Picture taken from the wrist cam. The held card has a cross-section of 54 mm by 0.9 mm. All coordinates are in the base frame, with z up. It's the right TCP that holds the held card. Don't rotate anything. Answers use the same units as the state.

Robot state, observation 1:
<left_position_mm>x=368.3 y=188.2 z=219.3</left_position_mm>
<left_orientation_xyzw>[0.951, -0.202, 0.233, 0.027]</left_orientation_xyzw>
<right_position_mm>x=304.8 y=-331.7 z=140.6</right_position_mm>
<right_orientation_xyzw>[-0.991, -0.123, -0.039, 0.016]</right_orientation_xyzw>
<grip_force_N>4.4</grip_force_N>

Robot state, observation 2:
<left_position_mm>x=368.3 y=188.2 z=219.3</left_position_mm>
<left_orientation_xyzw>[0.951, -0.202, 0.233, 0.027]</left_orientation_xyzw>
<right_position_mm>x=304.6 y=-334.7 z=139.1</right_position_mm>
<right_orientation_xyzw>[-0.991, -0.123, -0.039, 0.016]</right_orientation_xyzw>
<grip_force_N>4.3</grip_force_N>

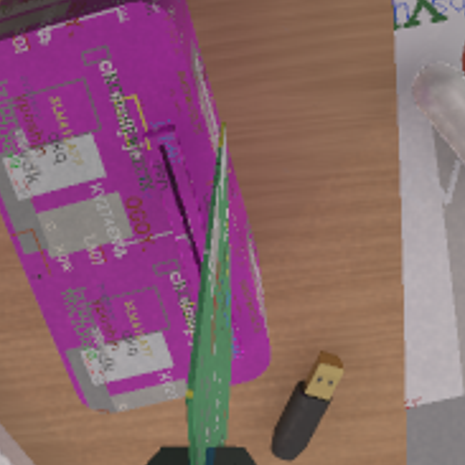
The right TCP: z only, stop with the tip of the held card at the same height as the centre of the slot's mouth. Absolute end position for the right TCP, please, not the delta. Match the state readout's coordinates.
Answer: x=304.6 y=-334.7 z=124.9
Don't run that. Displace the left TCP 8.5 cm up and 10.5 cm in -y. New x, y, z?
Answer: x=368.3 y=83.2 z=304.3
